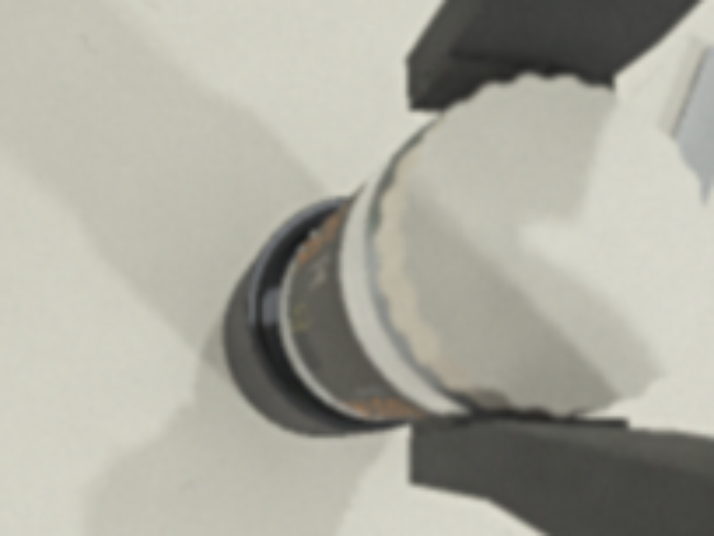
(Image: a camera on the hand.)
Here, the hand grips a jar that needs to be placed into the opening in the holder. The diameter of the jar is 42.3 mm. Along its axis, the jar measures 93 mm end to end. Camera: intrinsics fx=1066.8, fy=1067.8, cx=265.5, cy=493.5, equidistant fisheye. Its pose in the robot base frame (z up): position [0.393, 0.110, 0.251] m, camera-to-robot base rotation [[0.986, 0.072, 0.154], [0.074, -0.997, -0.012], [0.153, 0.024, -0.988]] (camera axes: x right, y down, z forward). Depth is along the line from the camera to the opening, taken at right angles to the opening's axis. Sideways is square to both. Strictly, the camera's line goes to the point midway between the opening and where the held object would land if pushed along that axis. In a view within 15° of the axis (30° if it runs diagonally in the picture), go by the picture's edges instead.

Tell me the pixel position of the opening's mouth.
(366,312)
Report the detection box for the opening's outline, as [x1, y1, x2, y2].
[264, 211, 463, 414]
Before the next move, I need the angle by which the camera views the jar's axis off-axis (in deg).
14
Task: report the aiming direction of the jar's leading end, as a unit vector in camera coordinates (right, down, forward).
[-0.12, -0.07, 0.99]
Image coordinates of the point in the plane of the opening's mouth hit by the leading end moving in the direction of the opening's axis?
(369,322)
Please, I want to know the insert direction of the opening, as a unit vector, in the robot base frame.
[0.00, 0.00, -1.00]
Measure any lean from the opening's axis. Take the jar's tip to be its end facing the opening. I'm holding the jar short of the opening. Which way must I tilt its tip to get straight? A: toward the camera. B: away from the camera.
A
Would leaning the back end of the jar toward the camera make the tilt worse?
Yes
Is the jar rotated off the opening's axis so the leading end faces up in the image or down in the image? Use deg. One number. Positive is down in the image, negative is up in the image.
-1
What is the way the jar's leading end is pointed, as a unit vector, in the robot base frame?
[0.03, 0.05, -1.00]
